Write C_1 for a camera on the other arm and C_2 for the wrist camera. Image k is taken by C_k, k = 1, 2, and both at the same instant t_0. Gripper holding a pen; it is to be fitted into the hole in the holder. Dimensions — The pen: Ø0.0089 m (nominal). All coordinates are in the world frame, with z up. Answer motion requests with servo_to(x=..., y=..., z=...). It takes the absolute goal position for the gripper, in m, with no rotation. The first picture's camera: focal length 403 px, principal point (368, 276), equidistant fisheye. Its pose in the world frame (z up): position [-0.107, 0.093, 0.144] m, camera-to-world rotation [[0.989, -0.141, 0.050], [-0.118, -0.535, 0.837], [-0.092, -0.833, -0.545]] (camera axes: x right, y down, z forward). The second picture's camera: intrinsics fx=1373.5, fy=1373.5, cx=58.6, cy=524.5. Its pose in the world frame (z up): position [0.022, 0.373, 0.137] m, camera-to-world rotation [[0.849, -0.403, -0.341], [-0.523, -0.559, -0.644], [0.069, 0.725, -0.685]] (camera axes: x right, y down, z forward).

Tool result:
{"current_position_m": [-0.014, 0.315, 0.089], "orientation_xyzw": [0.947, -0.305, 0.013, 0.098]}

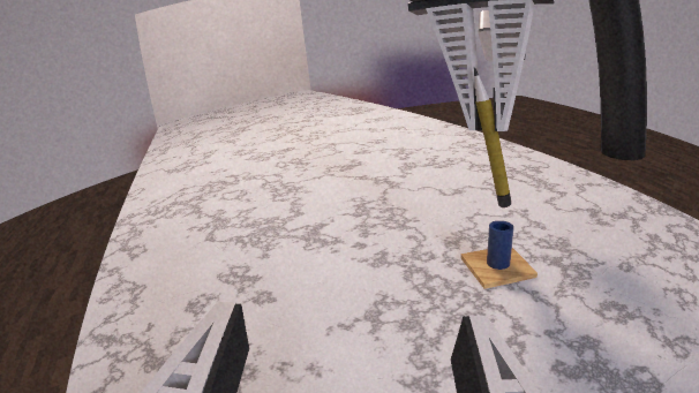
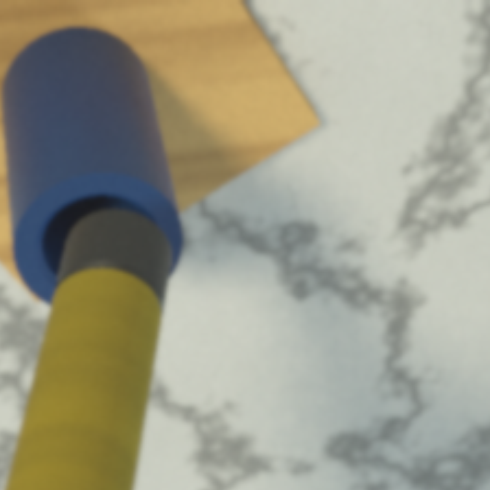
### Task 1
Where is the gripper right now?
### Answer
[-0.014, 0.315, 0.089]
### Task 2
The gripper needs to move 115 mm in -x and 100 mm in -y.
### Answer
servo_to(x=-0.129, y=0.215, z=0.089)
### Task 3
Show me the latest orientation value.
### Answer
[0.947, -0.305, 0.013, 0.098]
